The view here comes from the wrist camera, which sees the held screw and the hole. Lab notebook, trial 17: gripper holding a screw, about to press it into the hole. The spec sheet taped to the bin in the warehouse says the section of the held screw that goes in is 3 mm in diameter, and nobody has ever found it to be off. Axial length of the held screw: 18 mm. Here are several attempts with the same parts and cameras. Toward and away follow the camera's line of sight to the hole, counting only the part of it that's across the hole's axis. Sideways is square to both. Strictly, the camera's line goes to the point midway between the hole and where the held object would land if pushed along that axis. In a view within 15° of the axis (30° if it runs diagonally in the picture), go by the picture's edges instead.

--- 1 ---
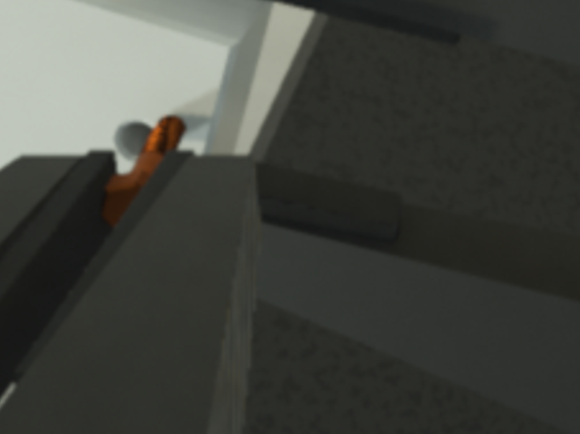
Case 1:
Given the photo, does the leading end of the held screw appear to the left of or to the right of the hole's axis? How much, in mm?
right, 2 mm
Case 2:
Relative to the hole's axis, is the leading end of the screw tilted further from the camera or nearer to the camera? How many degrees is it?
further, 6°
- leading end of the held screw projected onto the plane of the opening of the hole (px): (172, 126)

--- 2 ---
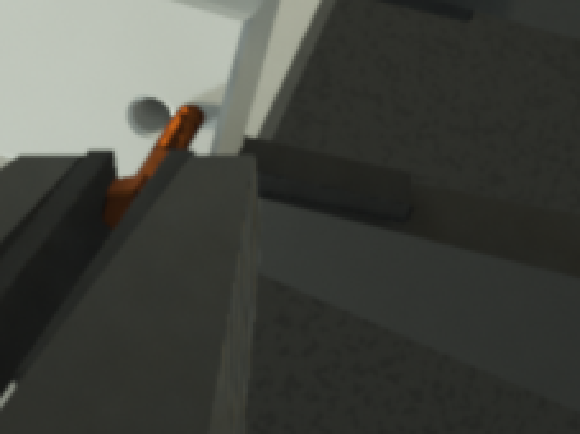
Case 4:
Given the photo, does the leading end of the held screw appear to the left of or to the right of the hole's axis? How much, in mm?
right, 3 mm
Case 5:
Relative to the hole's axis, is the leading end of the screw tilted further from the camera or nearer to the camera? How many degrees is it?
nearer, 3°
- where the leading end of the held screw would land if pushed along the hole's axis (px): (191, 114)

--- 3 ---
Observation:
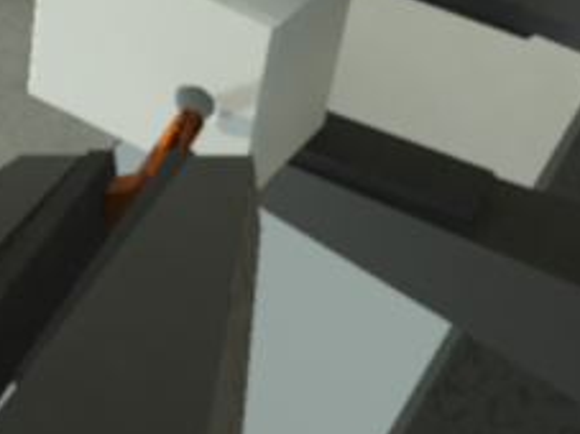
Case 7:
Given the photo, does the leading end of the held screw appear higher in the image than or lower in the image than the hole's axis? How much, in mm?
lower, 1 mm
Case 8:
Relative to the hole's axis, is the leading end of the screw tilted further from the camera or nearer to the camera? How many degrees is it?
further, 18°
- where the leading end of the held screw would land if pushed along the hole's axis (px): (197, 115)

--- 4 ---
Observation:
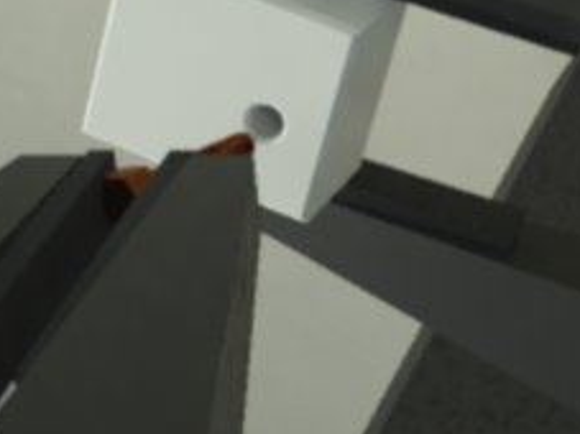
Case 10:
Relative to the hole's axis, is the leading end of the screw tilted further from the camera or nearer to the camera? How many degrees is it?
nearer, 5°
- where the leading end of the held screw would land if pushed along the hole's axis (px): (277, 116)

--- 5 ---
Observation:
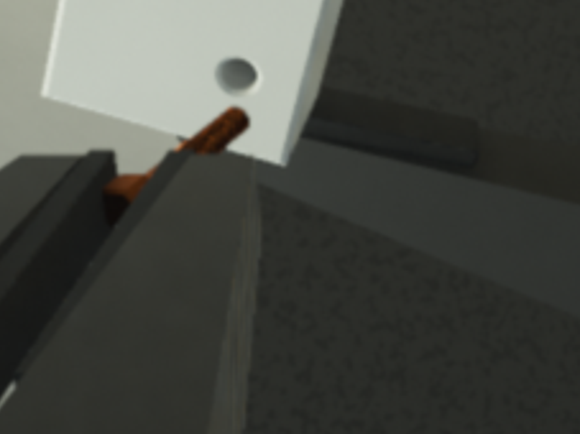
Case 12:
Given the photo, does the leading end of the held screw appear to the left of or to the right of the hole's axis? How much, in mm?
right, 2 mm
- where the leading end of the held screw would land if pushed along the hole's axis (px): (264, 69)

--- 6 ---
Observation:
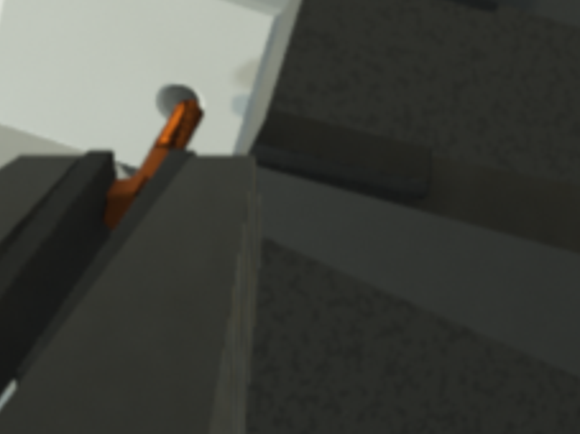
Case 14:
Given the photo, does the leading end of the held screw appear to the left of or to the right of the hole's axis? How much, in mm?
right, 1 mm
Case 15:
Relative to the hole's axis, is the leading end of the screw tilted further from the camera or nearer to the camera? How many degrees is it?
0°
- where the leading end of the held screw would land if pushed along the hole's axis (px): (197, 99)

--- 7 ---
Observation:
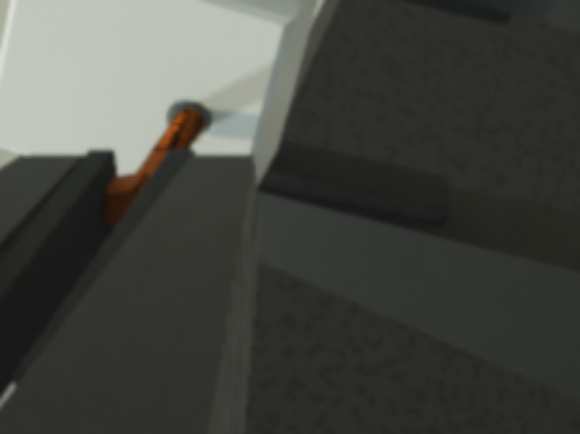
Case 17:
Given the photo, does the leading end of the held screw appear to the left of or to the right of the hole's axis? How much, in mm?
0 mm
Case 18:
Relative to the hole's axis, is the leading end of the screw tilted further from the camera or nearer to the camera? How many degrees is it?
0°
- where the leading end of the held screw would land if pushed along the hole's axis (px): (190, 120)
